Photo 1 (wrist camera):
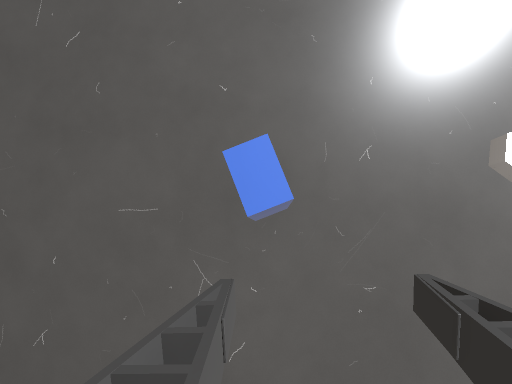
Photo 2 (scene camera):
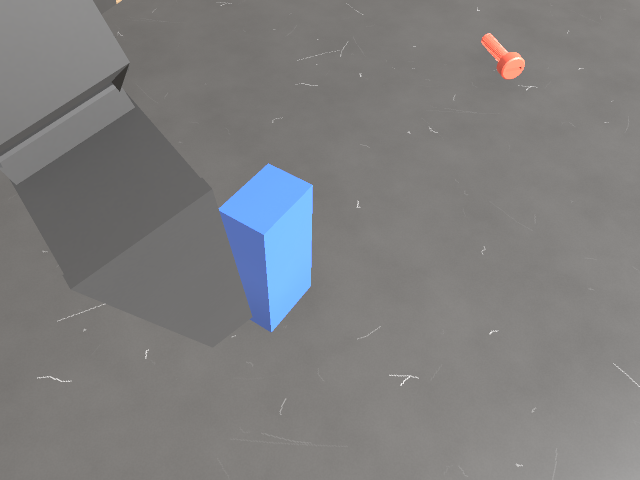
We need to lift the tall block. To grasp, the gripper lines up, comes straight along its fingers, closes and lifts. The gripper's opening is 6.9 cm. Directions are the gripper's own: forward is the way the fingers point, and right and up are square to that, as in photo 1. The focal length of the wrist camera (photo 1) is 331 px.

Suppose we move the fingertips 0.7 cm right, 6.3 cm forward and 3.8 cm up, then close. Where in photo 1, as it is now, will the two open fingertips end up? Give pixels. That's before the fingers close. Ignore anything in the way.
[254, 182] and [378, 177]

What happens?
A finger hits the tall block on the way in.

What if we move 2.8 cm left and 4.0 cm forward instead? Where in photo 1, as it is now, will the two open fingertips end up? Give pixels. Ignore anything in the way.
[189, 263] and [323, 259]

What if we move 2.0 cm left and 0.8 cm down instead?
[187, 315] and [361, 312]

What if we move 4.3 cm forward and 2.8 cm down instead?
[246, 308] and [377, 305]

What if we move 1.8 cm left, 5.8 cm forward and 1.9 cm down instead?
[216, 281] and [337, 278]

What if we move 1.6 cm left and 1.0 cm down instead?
[197, 321] and [371, 318]

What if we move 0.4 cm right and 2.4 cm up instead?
[241, 236] and [424, 230]

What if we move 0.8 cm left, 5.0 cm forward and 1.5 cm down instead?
[231, 280] and [357, 277]

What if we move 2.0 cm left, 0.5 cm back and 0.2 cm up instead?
[182, 298] and [364, 294]
